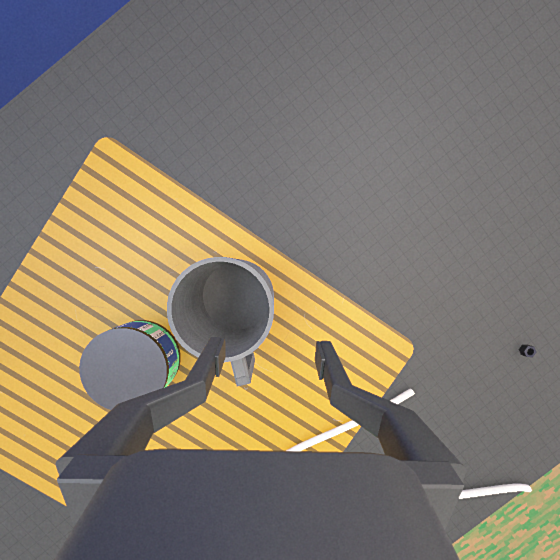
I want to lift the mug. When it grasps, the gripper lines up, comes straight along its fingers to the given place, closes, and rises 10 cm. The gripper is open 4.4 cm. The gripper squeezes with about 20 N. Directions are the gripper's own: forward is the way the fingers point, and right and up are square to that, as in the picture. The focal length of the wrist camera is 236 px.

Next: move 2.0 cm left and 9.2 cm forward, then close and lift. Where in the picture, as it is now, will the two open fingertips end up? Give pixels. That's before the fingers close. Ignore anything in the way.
(223, 283) and (274, 285)

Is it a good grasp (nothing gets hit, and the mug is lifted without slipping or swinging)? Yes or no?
Yes
